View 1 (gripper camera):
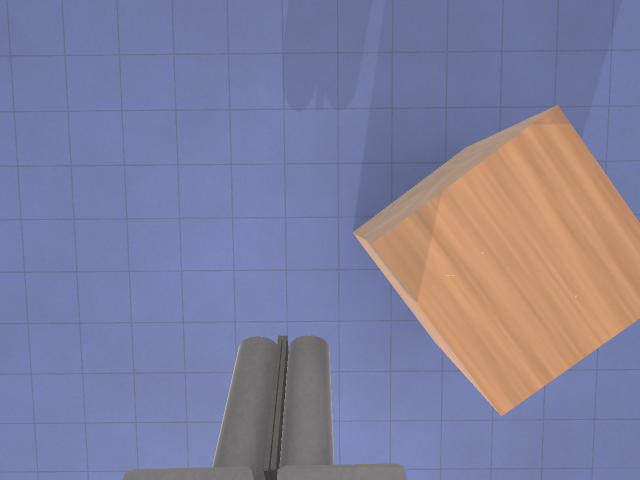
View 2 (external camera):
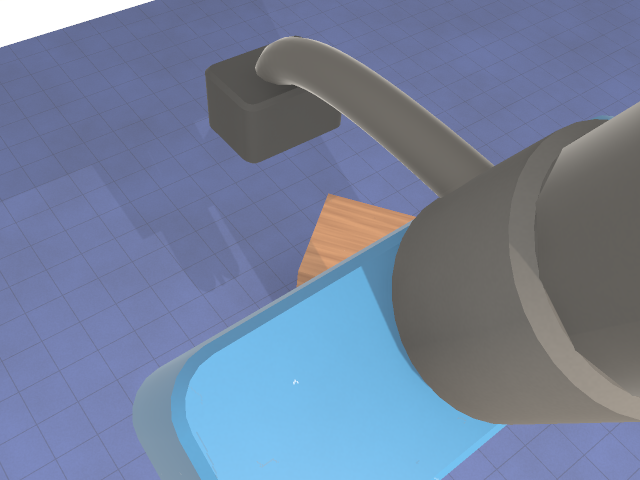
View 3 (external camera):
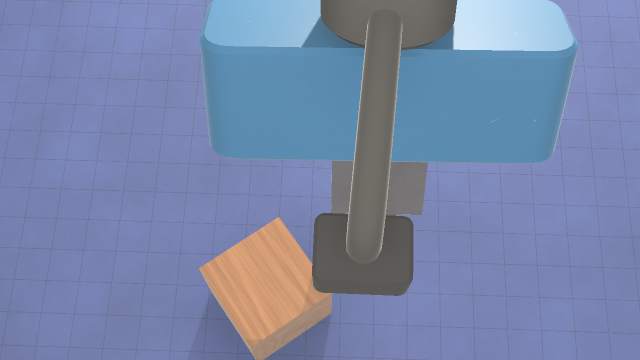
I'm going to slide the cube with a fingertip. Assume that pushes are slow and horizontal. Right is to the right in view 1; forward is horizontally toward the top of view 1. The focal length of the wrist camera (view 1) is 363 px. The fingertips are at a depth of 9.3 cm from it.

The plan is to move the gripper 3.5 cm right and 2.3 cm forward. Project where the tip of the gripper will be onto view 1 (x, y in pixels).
(424, 264)

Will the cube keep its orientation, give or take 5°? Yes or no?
No

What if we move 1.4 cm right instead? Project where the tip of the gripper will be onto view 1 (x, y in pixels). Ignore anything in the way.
(339, 354)

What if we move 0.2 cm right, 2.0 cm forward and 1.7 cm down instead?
(297, 266)
